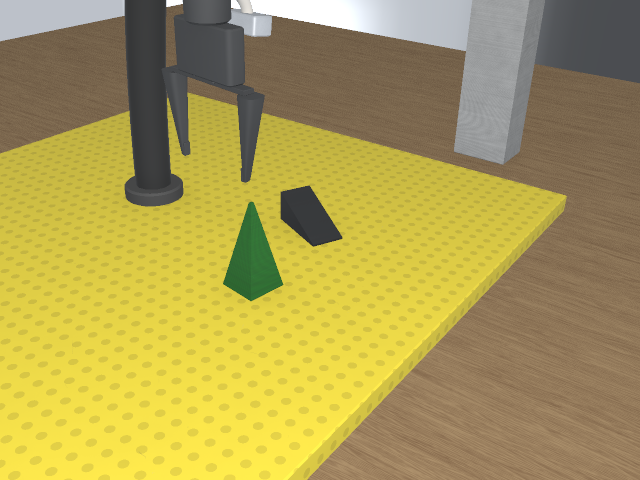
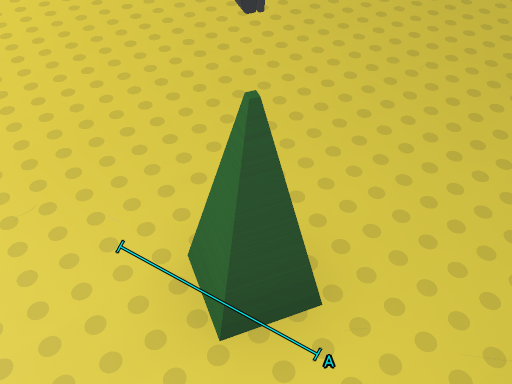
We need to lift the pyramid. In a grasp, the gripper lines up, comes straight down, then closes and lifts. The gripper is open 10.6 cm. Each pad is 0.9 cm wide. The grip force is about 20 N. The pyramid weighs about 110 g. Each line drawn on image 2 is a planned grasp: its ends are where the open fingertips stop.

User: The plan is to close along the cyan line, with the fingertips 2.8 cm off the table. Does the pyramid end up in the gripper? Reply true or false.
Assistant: false
